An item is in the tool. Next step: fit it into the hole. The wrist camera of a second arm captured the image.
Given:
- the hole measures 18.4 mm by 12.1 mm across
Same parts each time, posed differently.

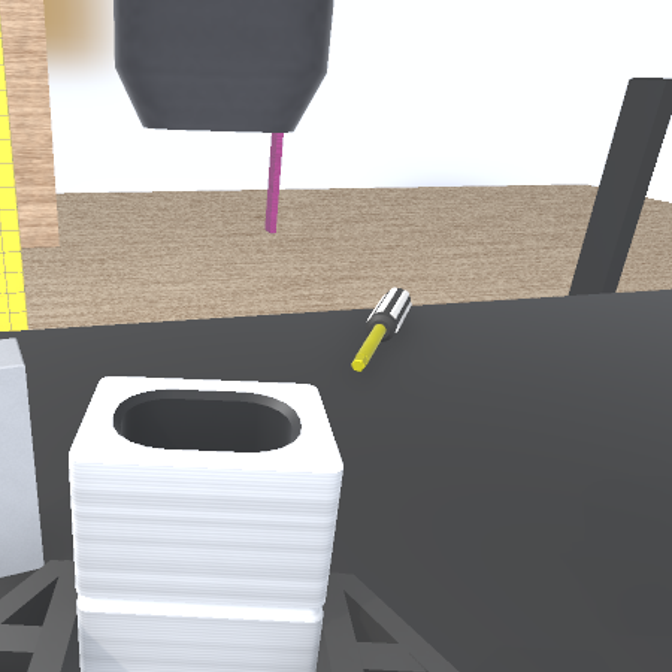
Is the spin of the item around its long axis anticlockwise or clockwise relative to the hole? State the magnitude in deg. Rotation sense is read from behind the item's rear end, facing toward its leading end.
0.0°
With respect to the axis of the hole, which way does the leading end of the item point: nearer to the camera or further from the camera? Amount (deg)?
0.0°
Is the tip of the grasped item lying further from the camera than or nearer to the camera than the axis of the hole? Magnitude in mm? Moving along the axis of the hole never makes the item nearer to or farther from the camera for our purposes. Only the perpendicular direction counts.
0.0 mm
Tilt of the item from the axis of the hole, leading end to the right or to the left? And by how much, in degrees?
0.0°
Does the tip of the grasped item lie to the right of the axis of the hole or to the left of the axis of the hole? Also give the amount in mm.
0.0 mm
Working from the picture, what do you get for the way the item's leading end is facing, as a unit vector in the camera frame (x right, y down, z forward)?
[-0.03, 0.92, 0.38]

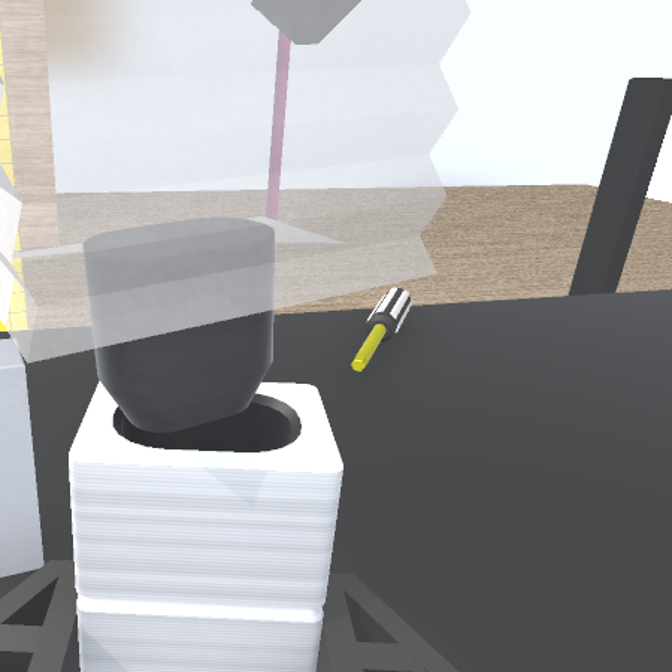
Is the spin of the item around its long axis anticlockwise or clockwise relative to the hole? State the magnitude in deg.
28.3° anticlockwise
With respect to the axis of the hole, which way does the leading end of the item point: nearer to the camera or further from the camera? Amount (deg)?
2.4° further
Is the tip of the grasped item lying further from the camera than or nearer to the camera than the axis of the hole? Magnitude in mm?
0.1 mm further
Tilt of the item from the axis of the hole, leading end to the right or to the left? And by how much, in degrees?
3.6° right
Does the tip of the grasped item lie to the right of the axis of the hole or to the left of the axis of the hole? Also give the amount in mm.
2.0 mm left
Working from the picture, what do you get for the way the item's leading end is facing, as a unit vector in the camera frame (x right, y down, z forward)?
[0.04, 0.91, 0.42]

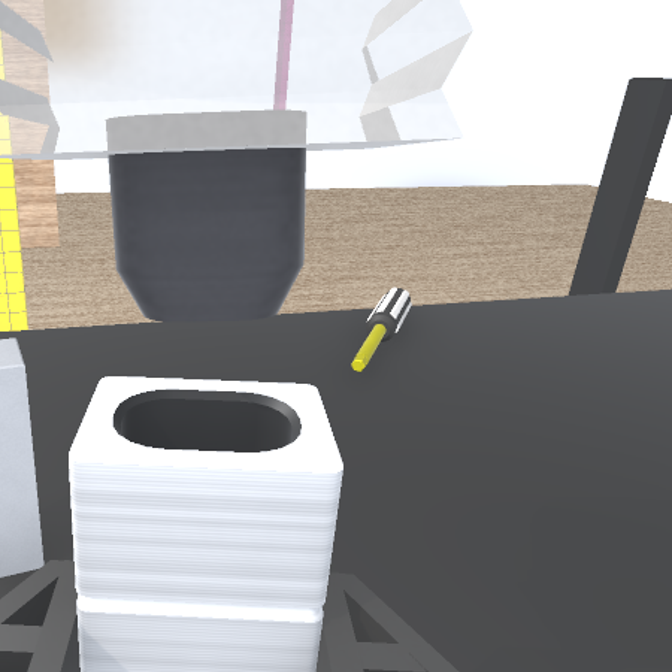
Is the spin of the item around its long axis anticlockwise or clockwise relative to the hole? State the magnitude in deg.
0.0°
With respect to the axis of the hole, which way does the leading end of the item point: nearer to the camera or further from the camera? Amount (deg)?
5.4° nearer
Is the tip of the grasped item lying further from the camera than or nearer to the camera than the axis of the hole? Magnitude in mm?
0.0 mm
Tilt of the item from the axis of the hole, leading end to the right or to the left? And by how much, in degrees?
3.7° right
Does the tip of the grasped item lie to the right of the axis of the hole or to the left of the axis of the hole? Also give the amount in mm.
0.0 mm
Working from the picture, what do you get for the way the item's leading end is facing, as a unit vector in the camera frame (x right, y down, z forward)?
[0.03, 0.96, 0.29]

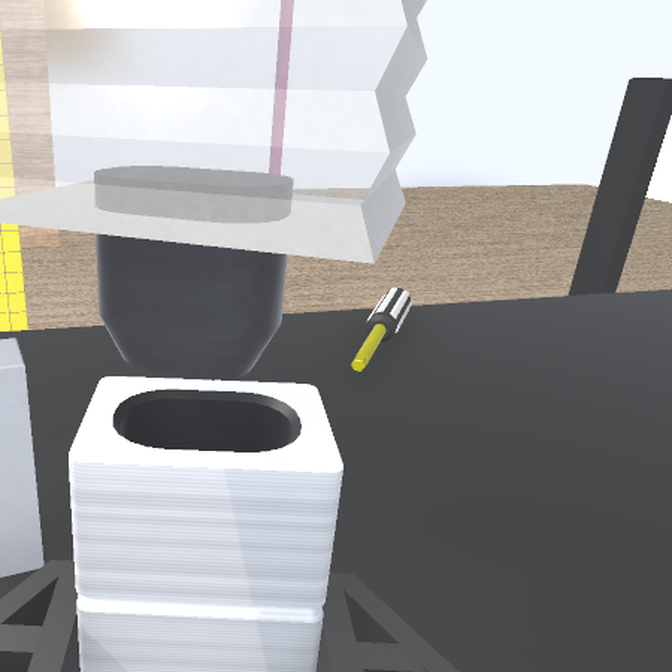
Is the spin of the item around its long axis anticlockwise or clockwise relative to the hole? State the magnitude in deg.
18.9° clockwise
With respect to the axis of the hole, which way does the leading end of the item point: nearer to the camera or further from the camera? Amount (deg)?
0.0°
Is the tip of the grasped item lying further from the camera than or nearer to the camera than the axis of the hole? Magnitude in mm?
0.4 mm nearer
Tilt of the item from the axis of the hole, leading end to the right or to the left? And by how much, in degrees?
0.0°
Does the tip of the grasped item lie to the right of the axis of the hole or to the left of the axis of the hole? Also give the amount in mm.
2.2 mm left
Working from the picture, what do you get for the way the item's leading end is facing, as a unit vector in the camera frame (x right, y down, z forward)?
[-0.03, 0.92, 0.38]

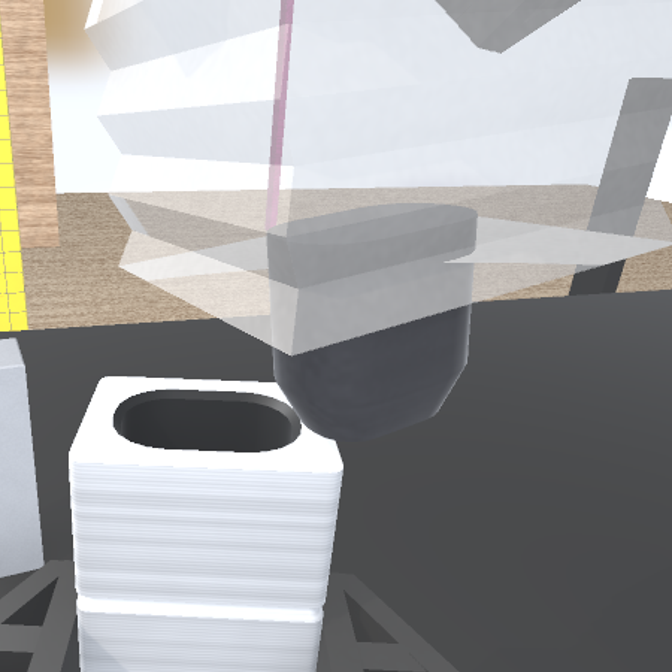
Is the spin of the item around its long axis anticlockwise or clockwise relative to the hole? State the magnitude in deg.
28.2° anticlockwise
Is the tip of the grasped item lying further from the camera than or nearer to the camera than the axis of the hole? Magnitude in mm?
3.3 mm nearer
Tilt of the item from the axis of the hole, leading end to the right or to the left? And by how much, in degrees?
7.0° right
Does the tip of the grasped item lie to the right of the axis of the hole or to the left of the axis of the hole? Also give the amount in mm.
16.2 mm right
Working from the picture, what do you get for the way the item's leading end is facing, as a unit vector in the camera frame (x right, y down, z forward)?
[0.10, 0.92, 0.37]

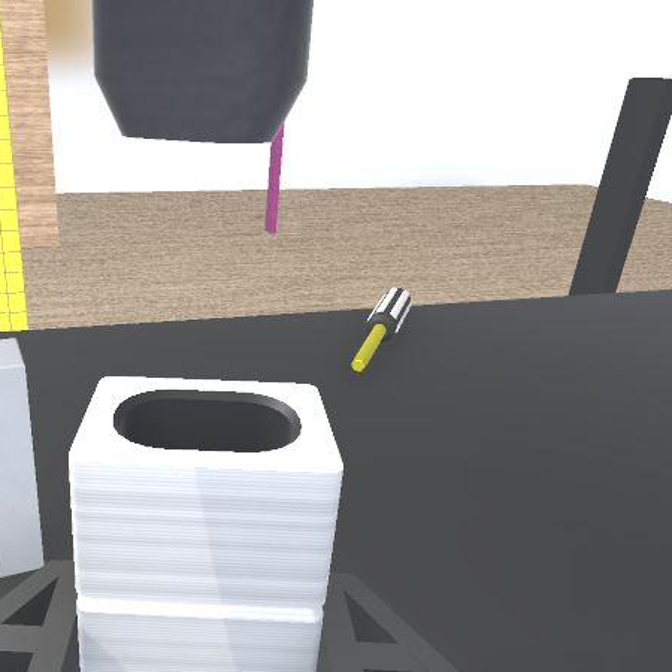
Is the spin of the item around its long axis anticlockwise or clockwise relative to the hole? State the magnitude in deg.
28.0° clockwise
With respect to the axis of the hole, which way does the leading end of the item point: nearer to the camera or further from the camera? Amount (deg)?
0.0°
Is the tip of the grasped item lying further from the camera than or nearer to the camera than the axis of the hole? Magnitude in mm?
1.7 mm nearer
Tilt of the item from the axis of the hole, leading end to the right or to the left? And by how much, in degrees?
0.0°
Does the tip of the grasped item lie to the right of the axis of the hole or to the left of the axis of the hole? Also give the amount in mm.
1.9 mm left
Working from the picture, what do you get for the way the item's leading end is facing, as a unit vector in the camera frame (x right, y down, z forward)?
[-0.03, 0.92, 0.38]

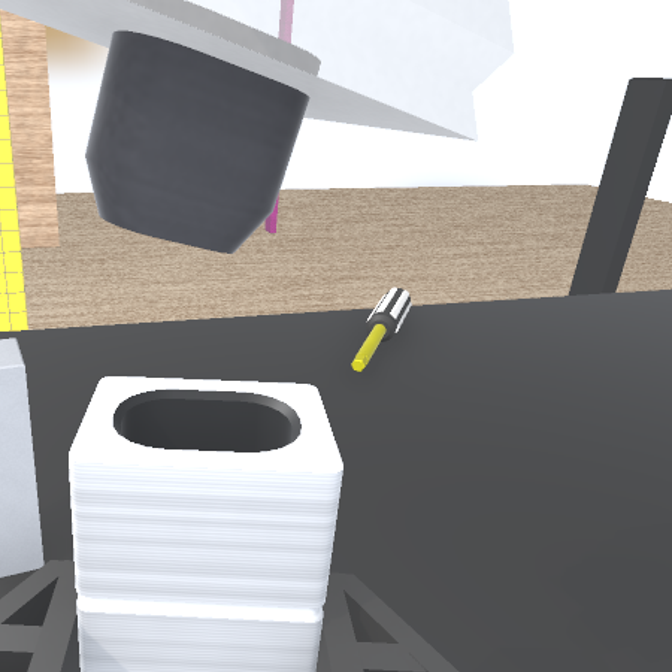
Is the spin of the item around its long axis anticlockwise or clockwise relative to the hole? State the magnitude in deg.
23.3° anticlockwise
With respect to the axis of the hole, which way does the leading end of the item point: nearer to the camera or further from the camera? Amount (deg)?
4.0° nearer
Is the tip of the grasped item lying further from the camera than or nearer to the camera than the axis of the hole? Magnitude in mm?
0.3 mm further
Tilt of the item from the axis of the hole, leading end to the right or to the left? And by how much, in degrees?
14.7° left
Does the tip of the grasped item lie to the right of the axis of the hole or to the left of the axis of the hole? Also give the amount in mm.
4.4 mm left
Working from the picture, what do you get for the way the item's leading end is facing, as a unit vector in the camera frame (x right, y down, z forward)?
[-0.28, 0.91, 0.30]

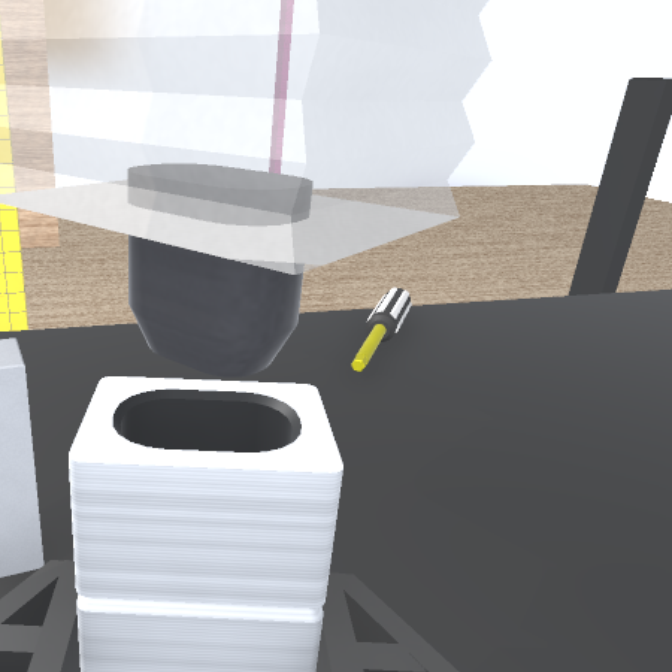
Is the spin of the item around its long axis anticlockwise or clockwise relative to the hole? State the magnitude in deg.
38.5° clockwise
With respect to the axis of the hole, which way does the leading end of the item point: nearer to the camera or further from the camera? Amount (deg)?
1.2° further
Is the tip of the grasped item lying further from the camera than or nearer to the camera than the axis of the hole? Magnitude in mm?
1.8 mm further
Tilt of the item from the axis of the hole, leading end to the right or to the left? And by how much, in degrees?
0.5° left
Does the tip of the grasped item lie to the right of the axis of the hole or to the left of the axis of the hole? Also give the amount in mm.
0.0 mm
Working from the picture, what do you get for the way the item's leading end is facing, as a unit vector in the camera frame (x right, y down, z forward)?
[-0.03, 0.92, 0.40]
